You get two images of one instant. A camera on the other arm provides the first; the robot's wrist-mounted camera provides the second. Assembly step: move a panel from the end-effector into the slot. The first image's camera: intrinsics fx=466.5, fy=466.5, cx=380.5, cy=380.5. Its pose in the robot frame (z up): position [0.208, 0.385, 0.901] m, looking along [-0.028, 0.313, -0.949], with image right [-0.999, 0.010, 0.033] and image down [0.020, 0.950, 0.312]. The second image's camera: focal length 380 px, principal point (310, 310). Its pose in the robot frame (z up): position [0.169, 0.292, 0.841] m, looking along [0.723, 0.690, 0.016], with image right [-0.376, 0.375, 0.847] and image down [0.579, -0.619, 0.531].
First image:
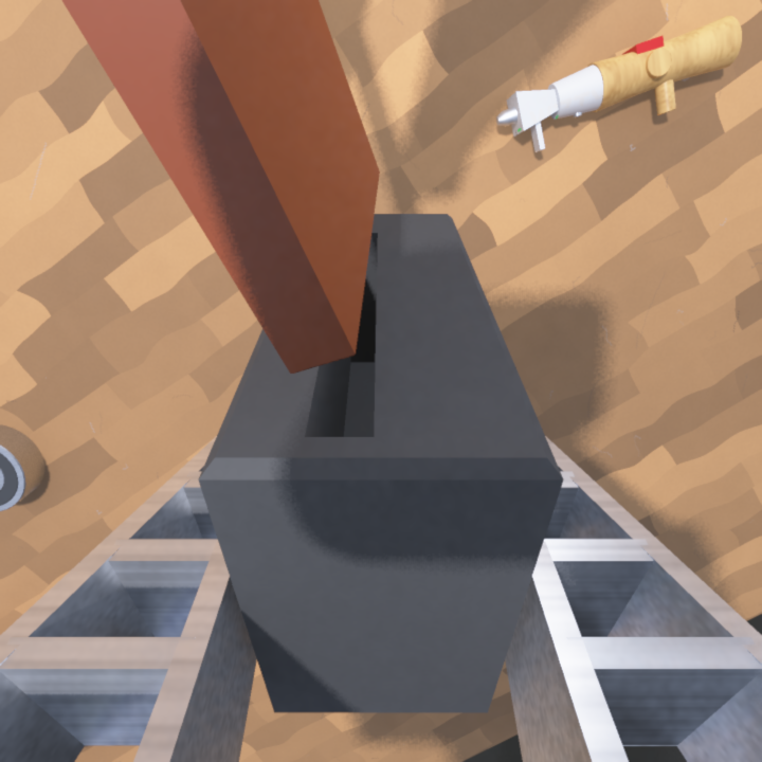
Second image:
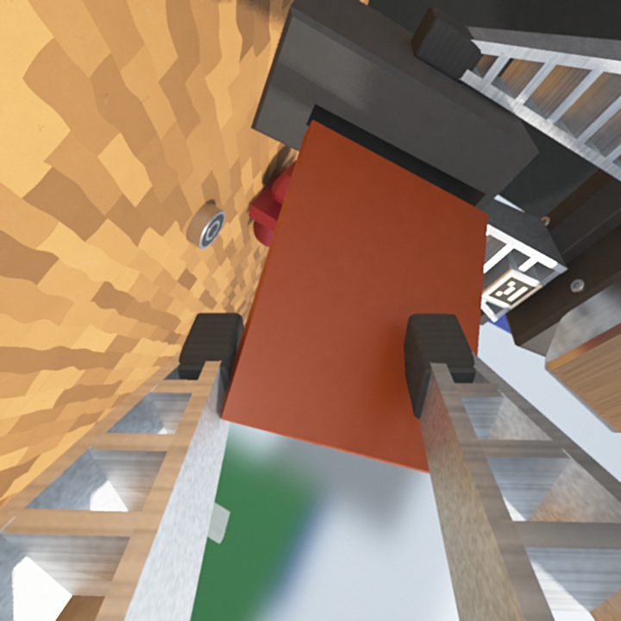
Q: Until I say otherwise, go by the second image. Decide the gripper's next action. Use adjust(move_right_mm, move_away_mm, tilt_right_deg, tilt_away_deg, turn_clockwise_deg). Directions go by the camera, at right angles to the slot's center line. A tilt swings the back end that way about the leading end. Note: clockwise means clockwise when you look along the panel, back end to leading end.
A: adjust(0.0, 0.0, 12, -17, -2)

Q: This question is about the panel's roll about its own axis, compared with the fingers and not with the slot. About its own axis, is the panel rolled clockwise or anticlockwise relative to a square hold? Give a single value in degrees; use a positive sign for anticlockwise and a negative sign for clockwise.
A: -25
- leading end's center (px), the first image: (352, 237)
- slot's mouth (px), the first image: (354, 298)
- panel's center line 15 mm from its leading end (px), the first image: (293, 98)
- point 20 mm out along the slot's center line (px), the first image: (347, 117)
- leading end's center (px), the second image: (401, 176)
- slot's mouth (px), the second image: (400, 161)
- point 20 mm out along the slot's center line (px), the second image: (403, 203)
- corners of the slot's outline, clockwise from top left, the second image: (315, 103), (486, 194), (471, 209), (305, 124)
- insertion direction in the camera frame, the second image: [0.11, -0.75, 0.66]
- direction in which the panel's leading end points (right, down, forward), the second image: [0.23, -0.91, 0.35]
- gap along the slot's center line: 8 mm
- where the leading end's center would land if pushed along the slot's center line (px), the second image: (400, 161)
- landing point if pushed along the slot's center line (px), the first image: (354, 298)
